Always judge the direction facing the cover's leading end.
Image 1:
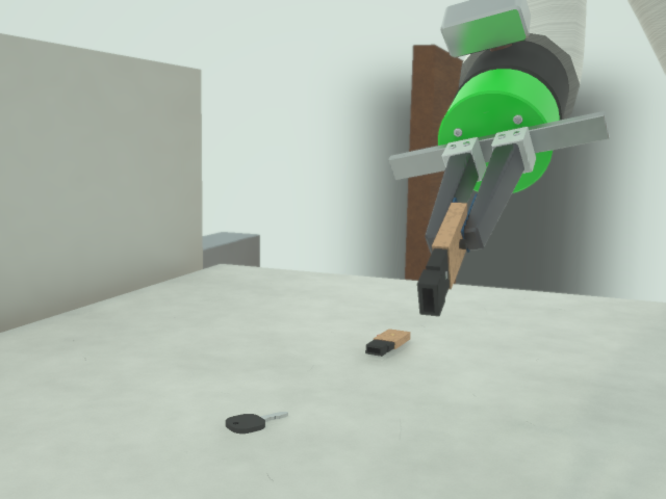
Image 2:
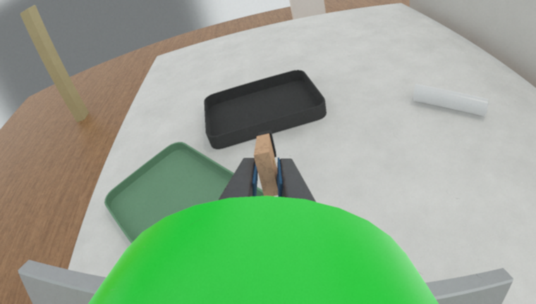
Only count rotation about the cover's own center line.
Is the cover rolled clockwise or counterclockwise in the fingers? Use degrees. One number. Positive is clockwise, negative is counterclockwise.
13.8
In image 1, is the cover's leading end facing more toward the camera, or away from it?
Toward
